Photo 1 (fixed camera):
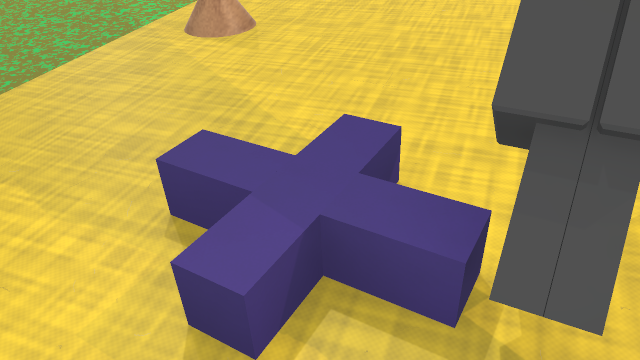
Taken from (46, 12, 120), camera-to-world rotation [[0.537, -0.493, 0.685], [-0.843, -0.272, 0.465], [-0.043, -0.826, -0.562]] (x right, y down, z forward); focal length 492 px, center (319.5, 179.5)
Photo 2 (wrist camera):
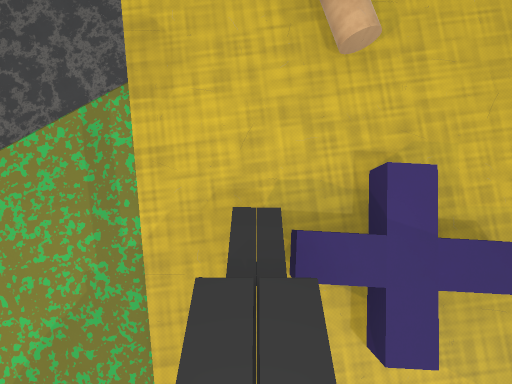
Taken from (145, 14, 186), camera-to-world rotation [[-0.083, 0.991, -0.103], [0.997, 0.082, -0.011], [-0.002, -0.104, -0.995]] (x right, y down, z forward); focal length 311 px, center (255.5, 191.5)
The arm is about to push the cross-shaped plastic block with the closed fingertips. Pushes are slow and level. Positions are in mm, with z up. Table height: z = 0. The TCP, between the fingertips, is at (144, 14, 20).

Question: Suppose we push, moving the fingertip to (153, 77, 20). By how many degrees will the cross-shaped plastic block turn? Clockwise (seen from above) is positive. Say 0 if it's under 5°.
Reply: 0

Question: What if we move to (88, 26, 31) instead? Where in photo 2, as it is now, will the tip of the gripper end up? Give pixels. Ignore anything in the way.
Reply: (288, 114)
